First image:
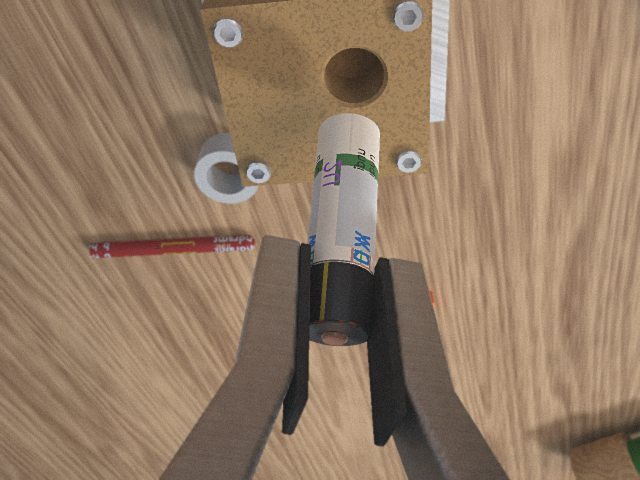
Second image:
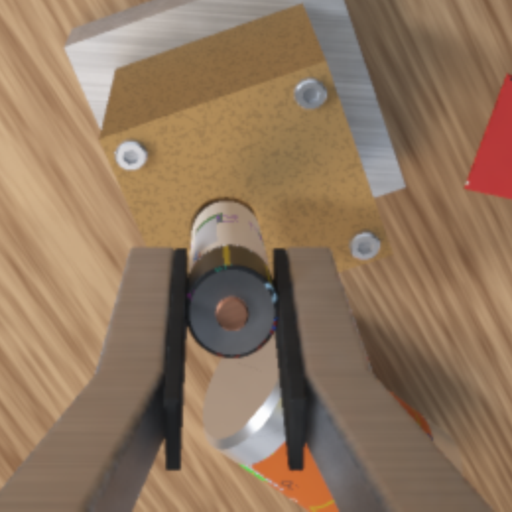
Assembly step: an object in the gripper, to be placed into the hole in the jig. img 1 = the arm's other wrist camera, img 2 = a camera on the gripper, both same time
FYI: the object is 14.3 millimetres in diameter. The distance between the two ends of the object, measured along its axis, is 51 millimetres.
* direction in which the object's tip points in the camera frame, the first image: [0.08, -0.87, 0.48]
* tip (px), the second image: [226, 235]
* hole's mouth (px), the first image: [354, 78]
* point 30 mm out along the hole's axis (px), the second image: [231, 311]
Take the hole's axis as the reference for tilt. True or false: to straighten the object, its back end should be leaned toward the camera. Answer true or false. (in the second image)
false
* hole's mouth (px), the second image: [226, 228]
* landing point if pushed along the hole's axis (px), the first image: [348, 102]
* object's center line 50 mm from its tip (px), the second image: [232, 312]
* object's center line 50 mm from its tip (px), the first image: [334, 335]
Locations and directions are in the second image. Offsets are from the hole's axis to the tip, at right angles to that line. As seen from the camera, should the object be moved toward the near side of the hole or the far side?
far
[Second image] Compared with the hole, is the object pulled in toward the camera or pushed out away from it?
Pulled in
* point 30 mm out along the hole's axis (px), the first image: [357, 147]
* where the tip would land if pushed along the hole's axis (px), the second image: [224, 201]
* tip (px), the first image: [349, 132]
